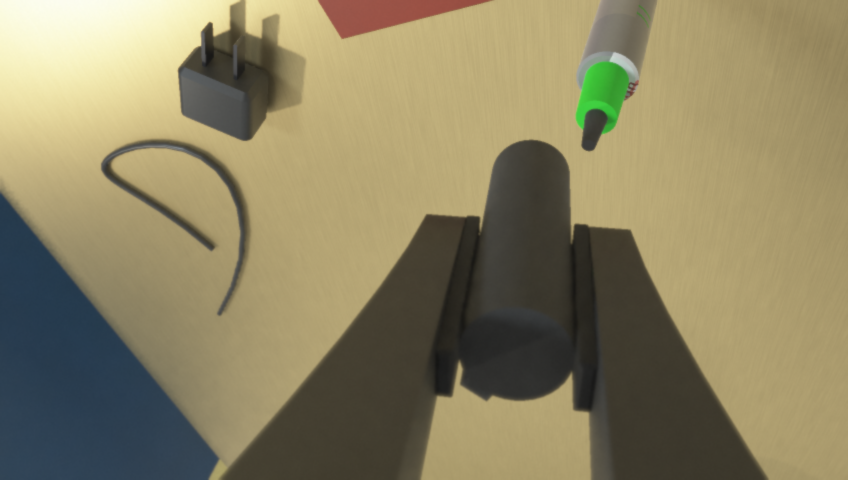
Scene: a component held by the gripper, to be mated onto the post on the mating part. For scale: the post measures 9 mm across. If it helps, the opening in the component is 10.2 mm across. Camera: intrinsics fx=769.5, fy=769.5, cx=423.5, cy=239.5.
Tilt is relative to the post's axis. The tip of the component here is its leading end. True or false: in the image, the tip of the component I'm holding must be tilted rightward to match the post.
True

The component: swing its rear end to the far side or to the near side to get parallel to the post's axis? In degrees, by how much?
18 deg to the far side

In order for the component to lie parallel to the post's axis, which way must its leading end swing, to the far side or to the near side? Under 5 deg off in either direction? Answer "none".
near side

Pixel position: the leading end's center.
(530, 175)

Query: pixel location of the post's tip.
(588, 145)

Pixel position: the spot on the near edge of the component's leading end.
(539, 139)

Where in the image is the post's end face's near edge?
(590, 140)

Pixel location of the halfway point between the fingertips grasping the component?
(525, 238)

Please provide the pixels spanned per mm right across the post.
5.4

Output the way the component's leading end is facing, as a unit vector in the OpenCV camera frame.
[0.15, -0.48, 0.86]

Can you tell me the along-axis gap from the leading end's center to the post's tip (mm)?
12.0

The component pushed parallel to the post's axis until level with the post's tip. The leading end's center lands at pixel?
(544, 135)

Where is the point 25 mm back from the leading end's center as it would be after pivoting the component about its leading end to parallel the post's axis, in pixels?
(495, 275)

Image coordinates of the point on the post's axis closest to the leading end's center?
(576, 186)
